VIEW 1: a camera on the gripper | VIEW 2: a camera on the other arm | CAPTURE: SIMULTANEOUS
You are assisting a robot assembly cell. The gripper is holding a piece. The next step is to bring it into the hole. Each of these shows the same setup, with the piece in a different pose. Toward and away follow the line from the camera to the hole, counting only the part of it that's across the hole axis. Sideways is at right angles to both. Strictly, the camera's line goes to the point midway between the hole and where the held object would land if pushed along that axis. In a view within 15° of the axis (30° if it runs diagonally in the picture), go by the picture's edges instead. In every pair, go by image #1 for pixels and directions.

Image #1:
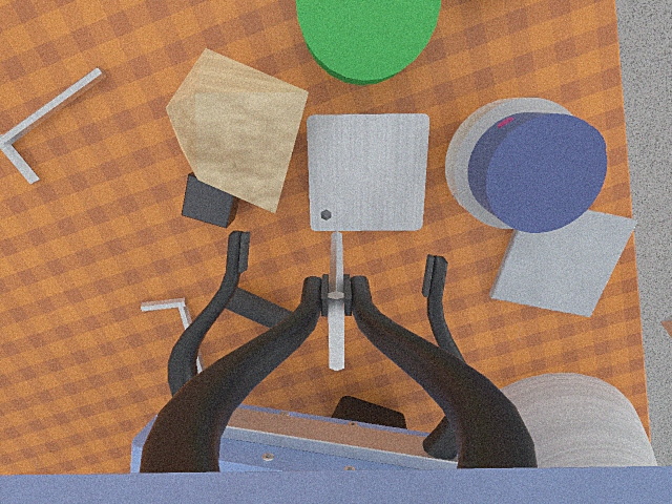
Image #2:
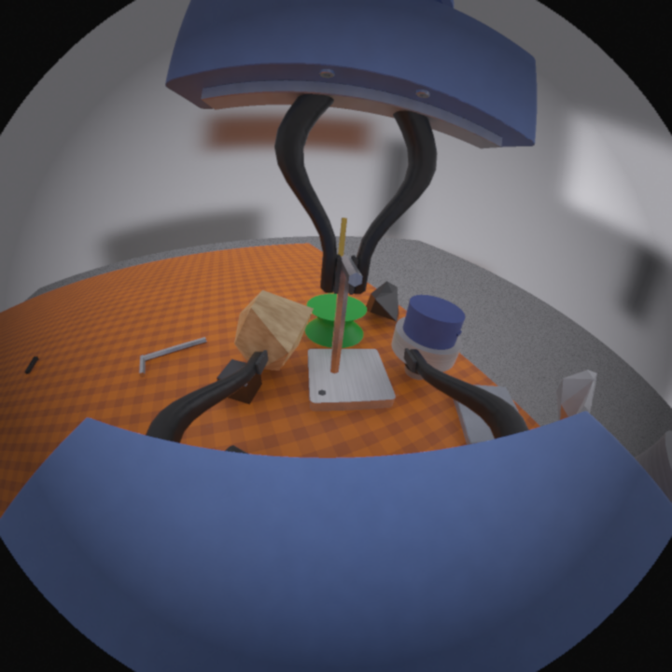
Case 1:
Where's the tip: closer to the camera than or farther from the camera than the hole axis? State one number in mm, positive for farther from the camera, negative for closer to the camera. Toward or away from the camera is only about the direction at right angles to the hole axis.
3.5
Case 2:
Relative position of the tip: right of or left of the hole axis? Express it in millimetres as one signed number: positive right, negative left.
5.7
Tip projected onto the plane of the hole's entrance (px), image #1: (337, 222)
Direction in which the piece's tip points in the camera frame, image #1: [0.01, -0.35, 0.94]
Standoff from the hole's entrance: 22.1 mm

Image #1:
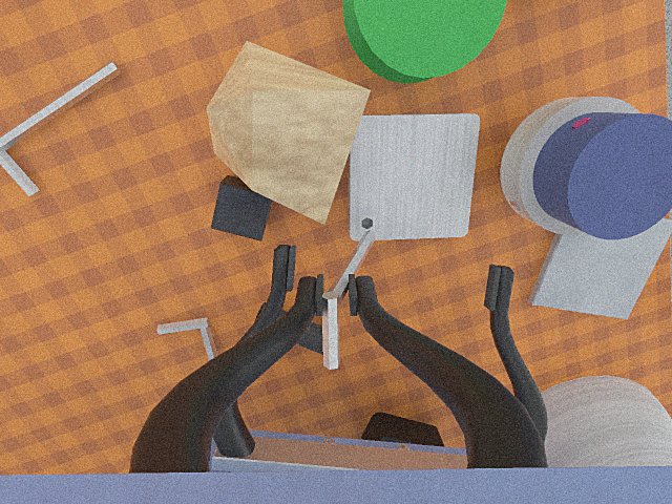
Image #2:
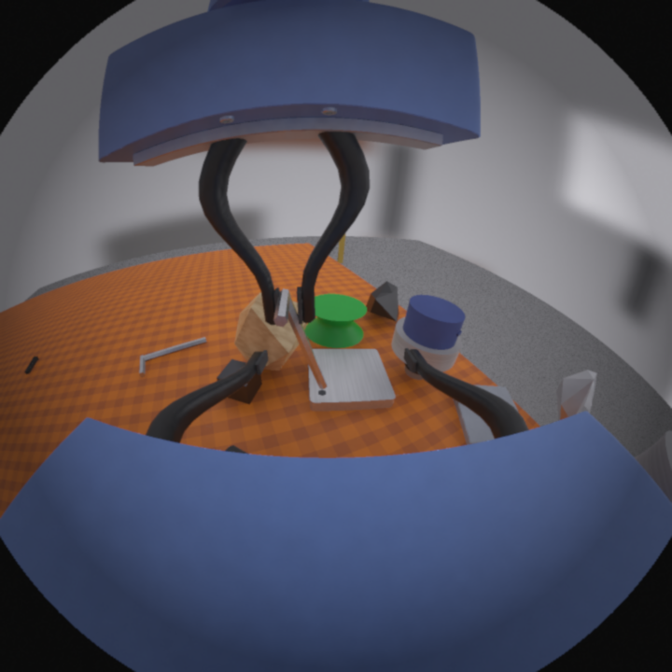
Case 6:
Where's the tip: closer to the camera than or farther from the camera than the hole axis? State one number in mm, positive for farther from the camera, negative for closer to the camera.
2.7
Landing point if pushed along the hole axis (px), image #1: (367, 229)
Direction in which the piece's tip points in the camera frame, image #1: [0.27, -0.36, 0.89]
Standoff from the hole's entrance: 8.6 mm

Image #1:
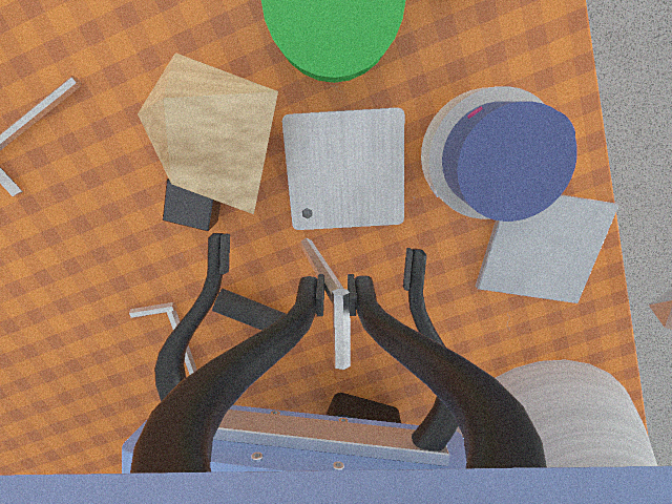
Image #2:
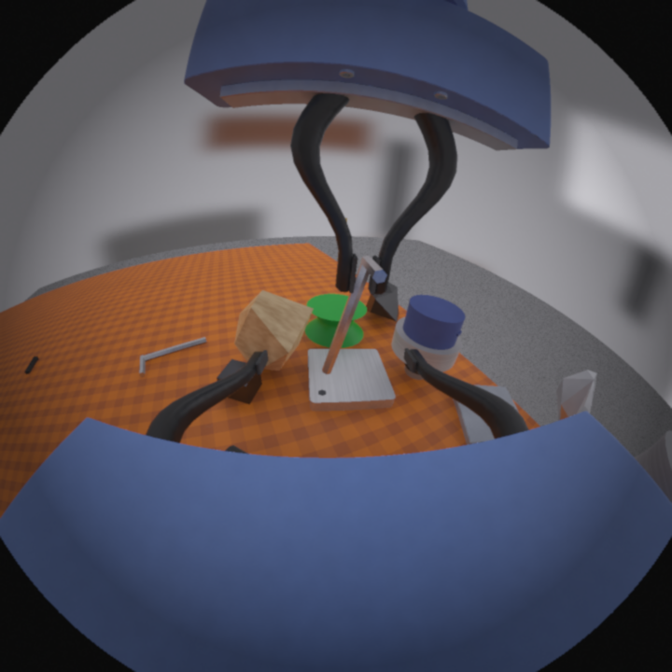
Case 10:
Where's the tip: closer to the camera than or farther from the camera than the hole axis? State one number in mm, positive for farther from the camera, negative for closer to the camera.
6.7
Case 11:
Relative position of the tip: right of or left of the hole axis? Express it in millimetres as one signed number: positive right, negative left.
2.4
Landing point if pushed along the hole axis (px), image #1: (309, 227)
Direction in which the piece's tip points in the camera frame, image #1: [-0.23, -0.29, 0.93]
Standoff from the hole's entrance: 24.6 mm

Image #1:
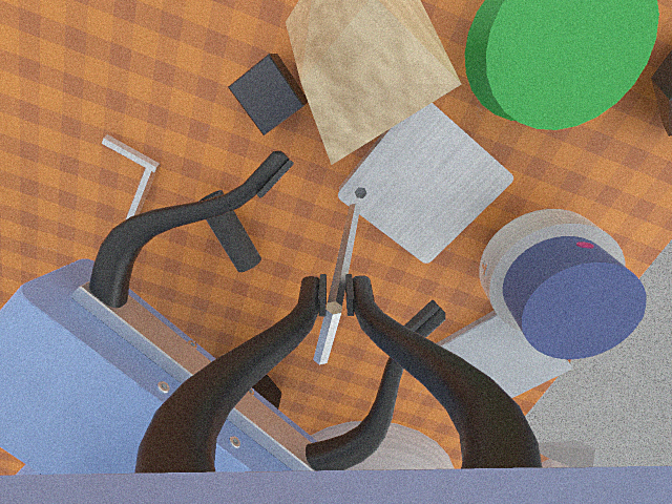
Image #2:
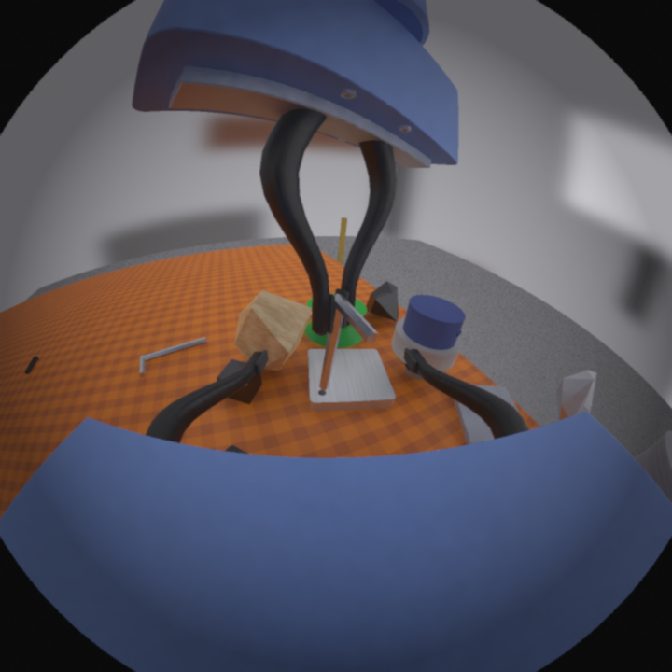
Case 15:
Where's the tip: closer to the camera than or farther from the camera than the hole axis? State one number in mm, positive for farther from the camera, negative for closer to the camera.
3.6
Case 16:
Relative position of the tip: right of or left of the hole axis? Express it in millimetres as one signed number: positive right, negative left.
-2.8
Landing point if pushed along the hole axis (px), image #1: (354, 200)
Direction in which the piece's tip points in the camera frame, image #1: [0.14, -0.60, 0.79]
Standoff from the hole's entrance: 9.8 mm

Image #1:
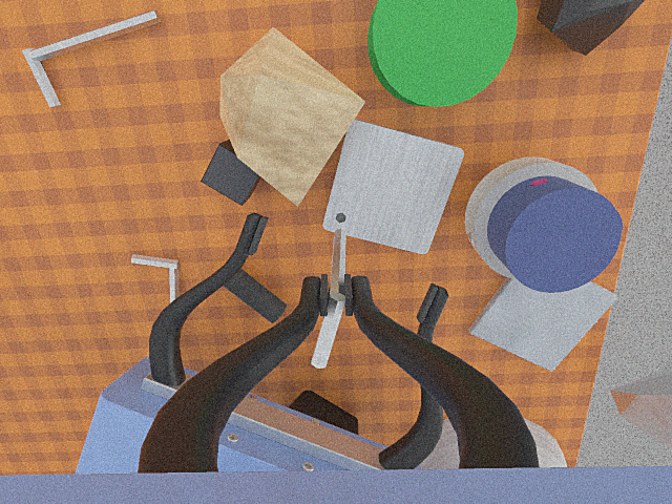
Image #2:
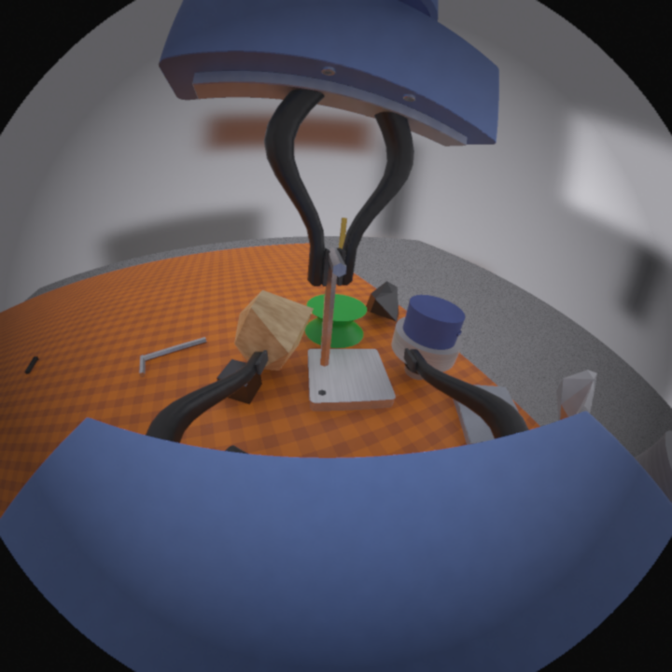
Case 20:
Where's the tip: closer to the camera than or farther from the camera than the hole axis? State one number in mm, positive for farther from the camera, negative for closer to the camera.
0.0
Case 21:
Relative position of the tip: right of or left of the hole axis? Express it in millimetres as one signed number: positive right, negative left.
0.0
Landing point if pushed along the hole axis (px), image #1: (340, 217)
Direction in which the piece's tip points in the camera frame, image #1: [0.03, -0.38, 0.93]
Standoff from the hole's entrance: 24.2 mm
